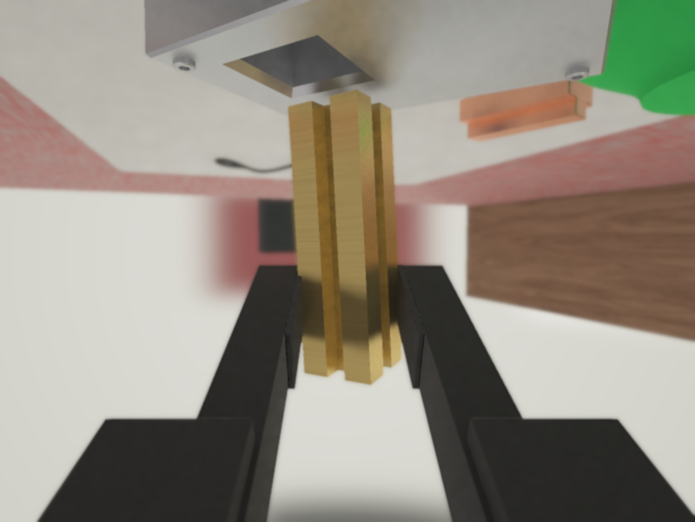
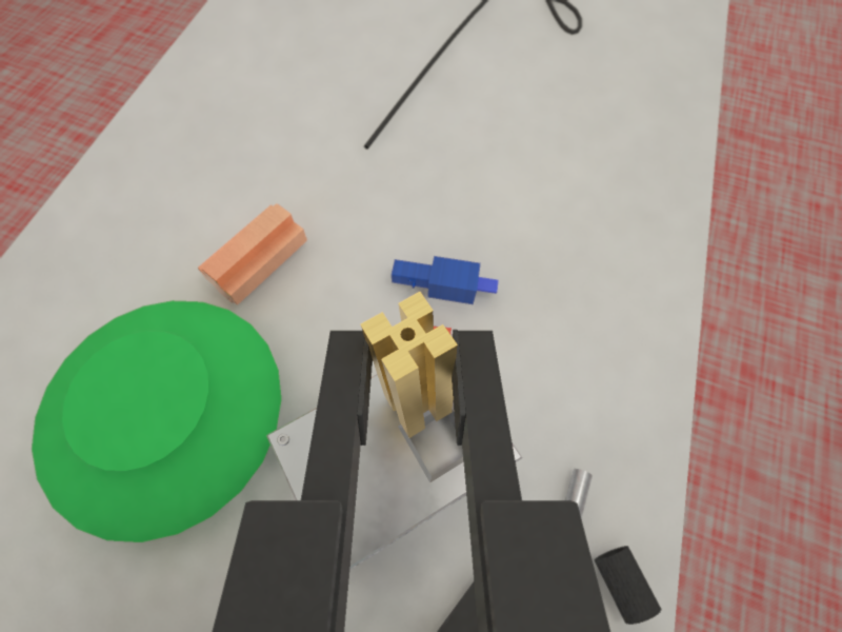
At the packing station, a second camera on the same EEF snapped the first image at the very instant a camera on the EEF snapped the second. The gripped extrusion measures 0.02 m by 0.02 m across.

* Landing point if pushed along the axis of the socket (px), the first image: (341, 92)
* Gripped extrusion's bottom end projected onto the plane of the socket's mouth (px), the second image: (417, 406)
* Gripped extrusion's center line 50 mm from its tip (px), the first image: (350, 295)
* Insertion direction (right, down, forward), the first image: [0.00, -1.00, -0.04]
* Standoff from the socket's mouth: 3.9 mm
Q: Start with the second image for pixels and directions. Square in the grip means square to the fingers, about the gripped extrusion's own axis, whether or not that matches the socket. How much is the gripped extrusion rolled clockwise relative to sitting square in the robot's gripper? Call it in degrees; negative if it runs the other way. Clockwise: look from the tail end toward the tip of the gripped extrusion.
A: -31
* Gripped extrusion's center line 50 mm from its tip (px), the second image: (411, 359)
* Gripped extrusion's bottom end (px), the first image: (341, 107)
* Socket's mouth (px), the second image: (440, 437)
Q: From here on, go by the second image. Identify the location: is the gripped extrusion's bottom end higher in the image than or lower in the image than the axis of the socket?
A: Higher
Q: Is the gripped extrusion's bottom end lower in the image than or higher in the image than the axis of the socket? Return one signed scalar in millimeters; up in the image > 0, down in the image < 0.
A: 12.7
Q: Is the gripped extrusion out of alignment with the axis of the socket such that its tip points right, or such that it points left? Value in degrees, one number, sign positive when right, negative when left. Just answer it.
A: 3
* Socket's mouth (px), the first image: (302, 72)
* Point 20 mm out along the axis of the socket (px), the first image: (302, 159)
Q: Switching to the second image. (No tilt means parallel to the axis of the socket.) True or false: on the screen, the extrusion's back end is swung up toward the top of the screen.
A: True
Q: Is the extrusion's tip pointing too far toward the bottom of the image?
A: Yes
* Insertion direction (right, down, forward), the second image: [0.00, 0.43, 0.90]
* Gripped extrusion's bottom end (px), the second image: (417, 404)
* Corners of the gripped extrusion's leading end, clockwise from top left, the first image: (287, 106), (356, 89), (391, 108), (329, 121)
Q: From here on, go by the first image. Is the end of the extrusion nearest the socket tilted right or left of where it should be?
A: left
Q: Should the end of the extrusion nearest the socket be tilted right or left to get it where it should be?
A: right
